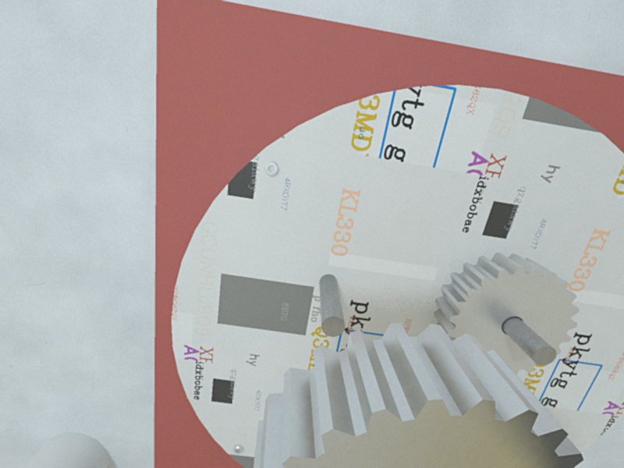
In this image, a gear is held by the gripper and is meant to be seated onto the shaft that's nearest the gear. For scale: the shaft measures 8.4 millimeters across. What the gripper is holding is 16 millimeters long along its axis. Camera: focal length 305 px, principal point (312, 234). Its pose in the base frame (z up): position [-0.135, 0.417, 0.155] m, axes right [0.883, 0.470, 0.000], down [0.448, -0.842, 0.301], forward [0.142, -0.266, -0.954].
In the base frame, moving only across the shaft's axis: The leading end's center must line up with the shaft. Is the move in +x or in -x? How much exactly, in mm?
-x, 5.2 mm
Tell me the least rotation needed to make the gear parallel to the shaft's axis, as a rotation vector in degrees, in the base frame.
[-1, -5, 0]
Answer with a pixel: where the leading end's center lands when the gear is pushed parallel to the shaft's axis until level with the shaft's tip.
(358, 314)
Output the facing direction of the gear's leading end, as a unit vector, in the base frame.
[-0.09, 0.02, -1.00]
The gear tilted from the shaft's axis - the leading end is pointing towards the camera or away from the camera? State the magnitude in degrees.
towards, 4 degrees
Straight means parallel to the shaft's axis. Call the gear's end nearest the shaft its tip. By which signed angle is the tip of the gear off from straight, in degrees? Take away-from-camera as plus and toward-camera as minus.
-4°
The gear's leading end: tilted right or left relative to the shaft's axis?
left
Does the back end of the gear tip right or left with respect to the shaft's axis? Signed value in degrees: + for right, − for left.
3
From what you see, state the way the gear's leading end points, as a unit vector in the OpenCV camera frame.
[-0.07, -0.36, 0.93]
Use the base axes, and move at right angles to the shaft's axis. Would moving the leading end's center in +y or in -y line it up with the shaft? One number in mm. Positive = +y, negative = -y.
-8.5
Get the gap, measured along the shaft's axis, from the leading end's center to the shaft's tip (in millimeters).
44.1 mm
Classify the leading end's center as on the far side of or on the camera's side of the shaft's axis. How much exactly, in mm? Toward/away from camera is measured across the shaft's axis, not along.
camera's side, 3.3 mm
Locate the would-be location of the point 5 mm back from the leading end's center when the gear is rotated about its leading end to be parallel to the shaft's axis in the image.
(395, 454)
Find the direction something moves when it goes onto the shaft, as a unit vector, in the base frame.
[0.00, 0.00, -1.00]
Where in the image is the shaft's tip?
(333, 326)
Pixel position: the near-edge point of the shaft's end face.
(331, 316)
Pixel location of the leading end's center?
(388, 430)
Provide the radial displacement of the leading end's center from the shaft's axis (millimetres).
10.0 mm
